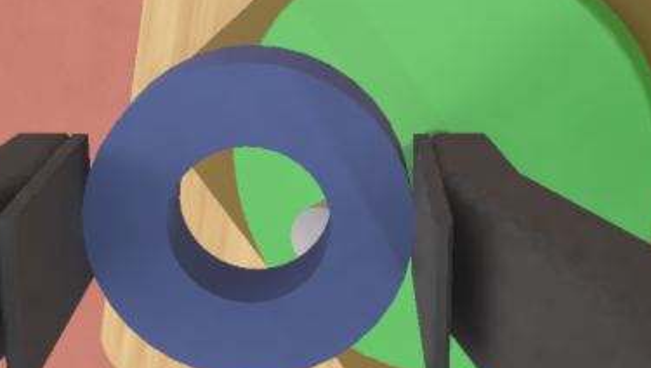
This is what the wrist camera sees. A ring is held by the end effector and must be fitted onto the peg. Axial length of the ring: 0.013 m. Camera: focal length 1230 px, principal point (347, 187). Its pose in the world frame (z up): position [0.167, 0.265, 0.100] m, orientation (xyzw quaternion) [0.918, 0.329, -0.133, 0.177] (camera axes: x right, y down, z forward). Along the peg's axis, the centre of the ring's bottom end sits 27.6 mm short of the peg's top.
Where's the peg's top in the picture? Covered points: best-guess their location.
(321, 239)
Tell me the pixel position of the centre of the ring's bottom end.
(255, 197)
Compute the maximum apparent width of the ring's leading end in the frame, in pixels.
308 px
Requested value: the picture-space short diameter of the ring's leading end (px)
292 px
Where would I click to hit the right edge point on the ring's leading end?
(409, 195)
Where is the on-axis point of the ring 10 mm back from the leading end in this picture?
(250, 219)
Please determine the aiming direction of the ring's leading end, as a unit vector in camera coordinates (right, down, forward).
[0.00, -0.28, 0.96]
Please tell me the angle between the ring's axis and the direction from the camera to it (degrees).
17.2°
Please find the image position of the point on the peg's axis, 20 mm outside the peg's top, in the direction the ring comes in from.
(268, 277)
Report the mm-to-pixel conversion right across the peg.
5.9
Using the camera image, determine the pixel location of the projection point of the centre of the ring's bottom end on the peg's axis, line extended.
(245, 293)
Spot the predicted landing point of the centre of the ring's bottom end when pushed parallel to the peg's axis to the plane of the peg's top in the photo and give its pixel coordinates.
(331, 153)
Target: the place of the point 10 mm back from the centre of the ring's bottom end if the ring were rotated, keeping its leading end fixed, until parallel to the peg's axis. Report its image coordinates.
(222, 216)
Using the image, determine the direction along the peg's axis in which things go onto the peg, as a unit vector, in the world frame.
[0.00, 0.00, -1.00]
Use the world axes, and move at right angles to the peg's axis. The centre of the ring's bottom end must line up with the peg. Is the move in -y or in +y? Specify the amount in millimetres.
-y, 12 mm
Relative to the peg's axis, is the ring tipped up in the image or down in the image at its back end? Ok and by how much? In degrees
down, 1.5°
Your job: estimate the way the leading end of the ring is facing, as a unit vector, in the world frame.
[-0.30, -0.19, -0.93]
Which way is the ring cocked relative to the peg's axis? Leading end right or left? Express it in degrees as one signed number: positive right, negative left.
-21.1
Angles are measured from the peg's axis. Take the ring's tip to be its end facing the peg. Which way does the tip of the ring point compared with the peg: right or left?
Left
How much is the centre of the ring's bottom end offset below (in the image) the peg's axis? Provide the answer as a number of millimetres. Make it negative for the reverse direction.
-14
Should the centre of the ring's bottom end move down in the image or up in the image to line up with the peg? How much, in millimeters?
down, 14 mm
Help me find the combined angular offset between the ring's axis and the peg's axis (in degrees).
21.2°
